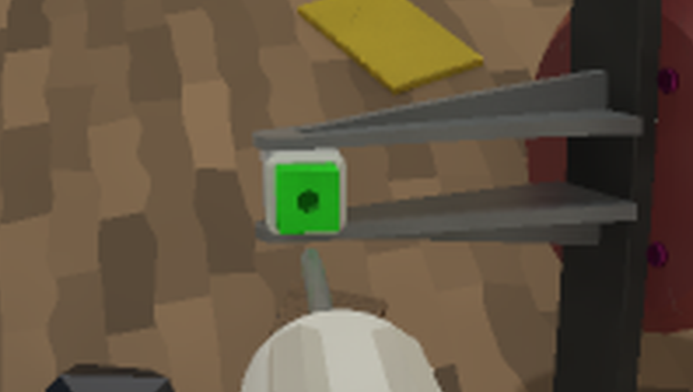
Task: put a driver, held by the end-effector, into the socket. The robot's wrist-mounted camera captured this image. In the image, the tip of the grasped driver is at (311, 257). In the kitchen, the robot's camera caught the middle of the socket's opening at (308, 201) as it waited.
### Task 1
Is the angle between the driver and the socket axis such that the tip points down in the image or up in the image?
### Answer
Down
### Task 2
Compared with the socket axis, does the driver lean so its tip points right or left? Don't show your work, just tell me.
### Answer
Right
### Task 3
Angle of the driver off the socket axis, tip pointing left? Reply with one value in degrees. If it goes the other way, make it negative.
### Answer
-2
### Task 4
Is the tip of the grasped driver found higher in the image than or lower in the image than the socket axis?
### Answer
Lower
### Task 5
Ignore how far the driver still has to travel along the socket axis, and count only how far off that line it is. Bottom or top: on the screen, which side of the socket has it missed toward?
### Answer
bottom
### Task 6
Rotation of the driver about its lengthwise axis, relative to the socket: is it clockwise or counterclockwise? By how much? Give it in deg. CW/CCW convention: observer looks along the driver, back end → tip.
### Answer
Can't tell exactly from this view: probably between 7° clockwise and 34° counterclockwise. I'd look again from closer, or from another side.
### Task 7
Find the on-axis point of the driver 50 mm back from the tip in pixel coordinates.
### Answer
(326, 336)
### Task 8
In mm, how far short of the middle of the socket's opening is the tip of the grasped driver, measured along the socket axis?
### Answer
Can't tell exactly from nearly end-on: roughly 0 to 18 mm. A look from the side would help.
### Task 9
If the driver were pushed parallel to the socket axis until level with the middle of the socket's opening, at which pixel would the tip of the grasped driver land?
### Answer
(309, 253)
